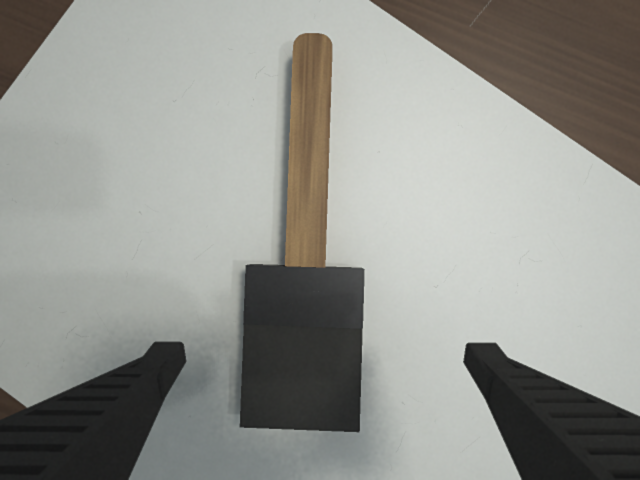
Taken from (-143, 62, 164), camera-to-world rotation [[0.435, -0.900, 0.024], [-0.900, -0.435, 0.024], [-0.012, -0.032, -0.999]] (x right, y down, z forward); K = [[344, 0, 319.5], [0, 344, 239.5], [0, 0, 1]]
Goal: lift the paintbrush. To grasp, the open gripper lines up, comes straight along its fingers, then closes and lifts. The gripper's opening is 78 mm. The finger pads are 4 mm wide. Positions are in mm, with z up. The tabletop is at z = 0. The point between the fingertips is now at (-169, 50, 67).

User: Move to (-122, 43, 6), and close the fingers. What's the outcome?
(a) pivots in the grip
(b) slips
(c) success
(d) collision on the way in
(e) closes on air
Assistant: d
